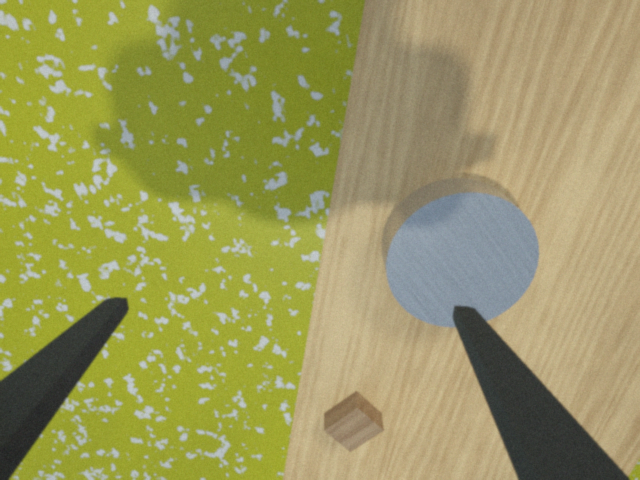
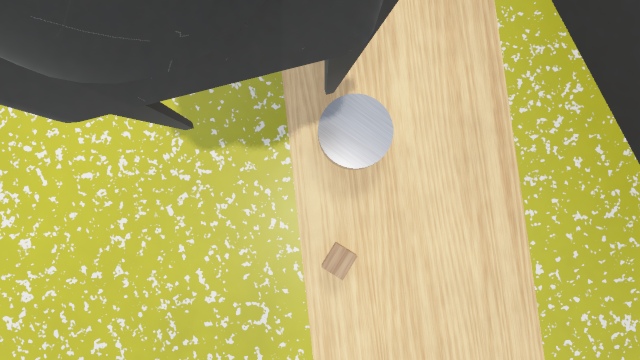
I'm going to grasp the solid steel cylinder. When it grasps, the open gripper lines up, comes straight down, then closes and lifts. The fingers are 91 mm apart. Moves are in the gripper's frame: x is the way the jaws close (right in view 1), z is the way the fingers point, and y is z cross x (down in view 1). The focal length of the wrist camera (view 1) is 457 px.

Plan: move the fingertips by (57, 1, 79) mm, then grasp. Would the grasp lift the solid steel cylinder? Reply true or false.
false
